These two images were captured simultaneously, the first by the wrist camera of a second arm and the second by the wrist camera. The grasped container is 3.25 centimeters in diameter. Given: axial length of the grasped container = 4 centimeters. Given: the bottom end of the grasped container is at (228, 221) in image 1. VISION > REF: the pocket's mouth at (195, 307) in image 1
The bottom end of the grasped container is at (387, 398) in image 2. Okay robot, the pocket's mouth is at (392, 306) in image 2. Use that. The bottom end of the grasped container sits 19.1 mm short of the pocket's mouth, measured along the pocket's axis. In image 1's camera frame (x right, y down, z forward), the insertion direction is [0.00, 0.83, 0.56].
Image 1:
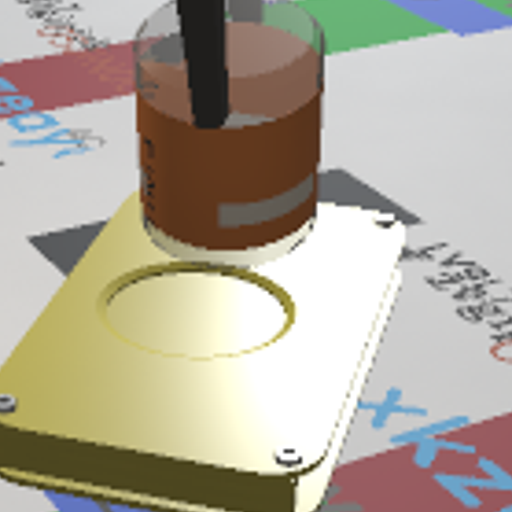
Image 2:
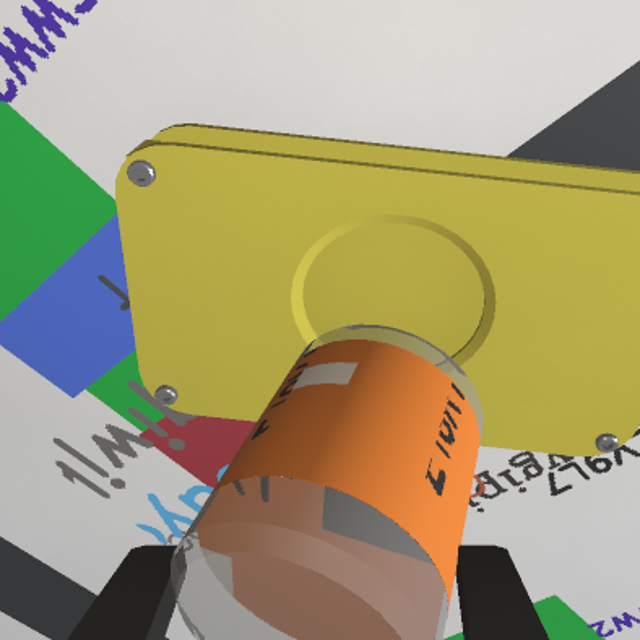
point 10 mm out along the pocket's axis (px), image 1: (197, 261)
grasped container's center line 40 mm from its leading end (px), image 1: (228, 32)
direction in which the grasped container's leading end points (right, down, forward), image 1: [0.06, 0.69, 0.72]
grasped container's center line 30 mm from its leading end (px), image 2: (323, 557)
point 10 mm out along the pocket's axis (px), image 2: (390, 338)
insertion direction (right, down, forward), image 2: [0.06, -0.48, 0.87]
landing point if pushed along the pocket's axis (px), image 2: (392, 330)
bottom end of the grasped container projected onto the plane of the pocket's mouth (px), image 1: (223, 310)
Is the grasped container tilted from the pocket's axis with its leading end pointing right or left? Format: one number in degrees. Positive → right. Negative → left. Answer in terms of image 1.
3
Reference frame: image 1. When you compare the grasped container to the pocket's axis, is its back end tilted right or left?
left
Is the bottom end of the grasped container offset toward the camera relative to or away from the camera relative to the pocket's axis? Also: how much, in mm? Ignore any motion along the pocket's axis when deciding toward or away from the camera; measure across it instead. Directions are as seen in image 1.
toward, 1 mm
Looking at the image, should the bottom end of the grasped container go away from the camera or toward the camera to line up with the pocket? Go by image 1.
away
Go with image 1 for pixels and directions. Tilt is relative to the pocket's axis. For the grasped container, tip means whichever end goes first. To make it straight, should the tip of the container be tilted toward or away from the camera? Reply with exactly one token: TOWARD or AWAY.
TOWARD
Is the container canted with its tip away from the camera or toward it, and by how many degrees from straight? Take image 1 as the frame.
Tip away from the camera, 12°
